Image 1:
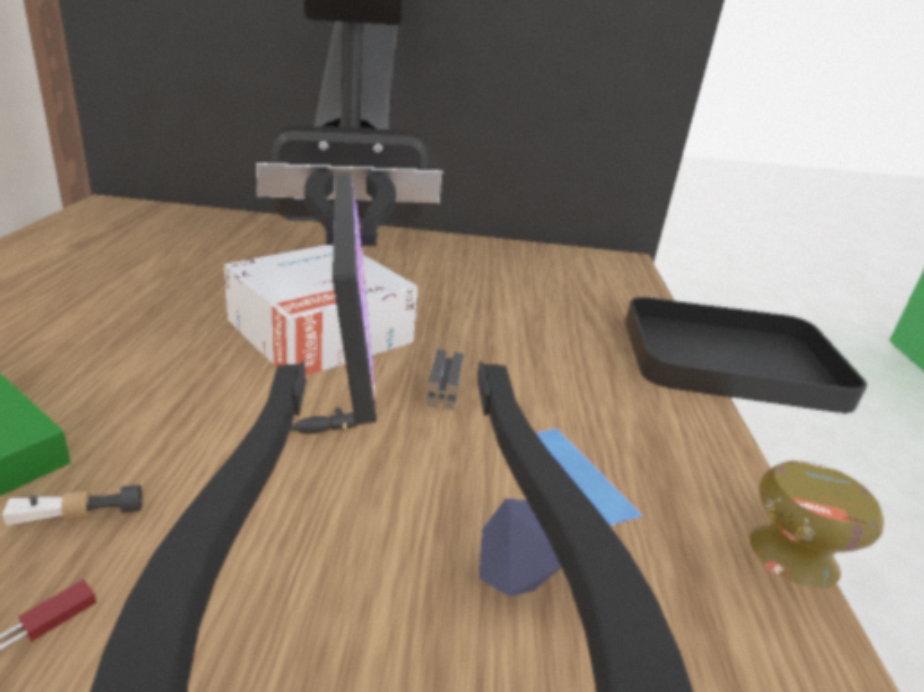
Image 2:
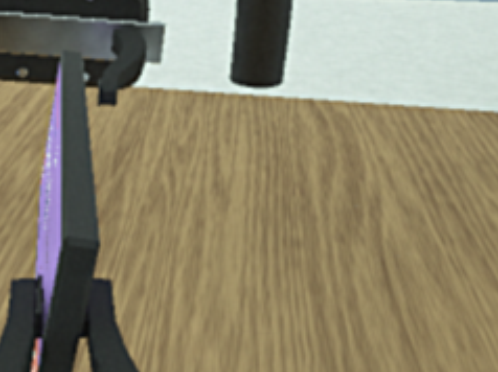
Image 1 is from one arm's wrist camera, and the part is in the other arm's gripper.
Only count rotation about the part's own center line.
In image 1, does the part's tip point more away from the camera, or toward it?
Toward

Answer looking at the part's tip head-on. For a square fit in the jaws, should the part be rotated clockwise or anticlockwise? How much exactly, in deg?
9° clockwise

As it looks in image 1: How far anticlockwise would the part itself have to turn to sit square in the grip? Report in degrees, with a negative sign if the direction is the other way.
-9
